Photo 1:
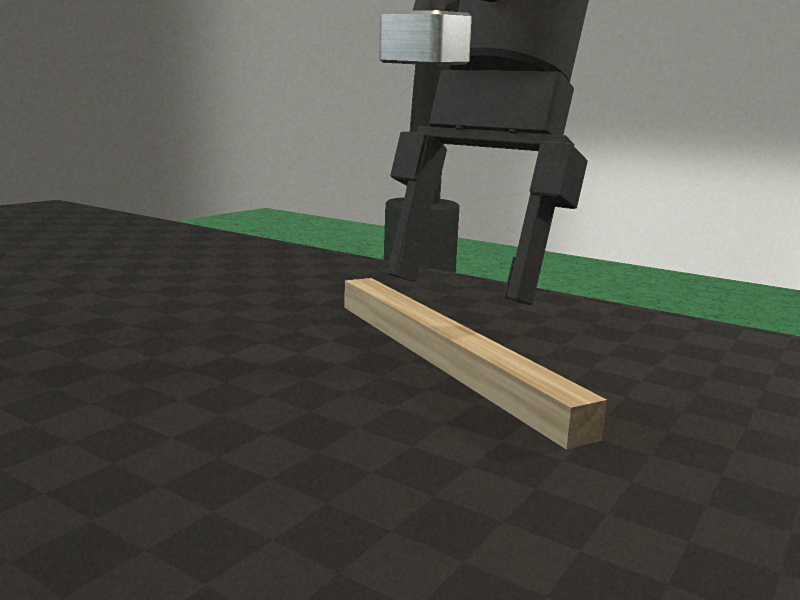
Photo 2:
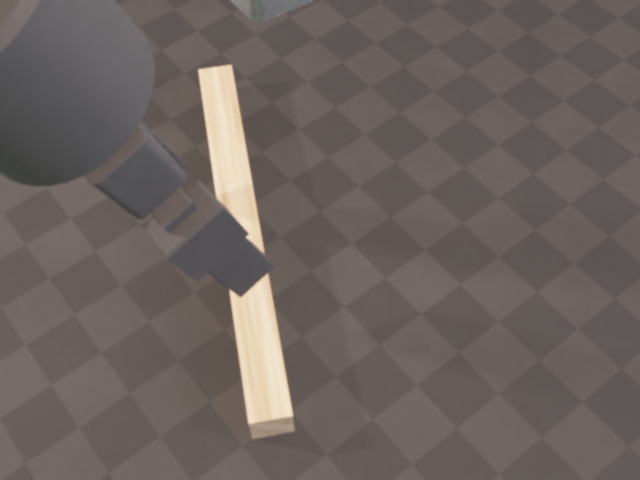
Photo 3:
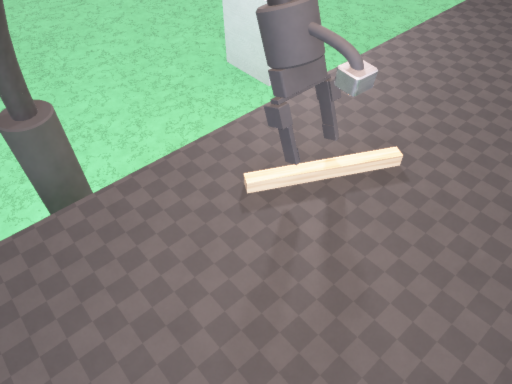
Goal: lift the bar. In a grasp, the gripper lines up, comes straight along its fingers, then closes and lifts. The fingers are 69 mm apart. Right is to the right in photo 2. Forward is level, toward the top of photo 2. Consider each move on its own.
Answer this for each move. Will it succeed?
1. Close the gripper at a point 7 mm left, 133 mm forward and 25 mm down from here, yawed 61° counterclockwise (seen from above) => Yes
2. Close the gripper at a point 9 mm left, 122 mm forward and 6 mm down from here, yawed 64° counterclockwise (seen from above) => No
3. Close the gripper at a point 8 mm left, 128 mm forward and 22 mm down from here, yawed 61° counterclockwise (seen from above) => Yes
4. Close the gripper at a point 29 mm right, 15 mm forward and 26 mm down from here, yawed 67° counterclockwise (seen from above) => Yes
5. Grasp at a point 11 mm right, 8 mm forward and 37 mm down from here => No
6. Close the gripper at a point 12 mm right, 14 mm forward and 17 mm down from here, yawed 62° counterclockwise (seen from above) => Yes
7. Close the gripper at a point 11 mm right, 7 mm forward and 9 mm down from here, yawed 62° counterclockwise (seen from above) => No
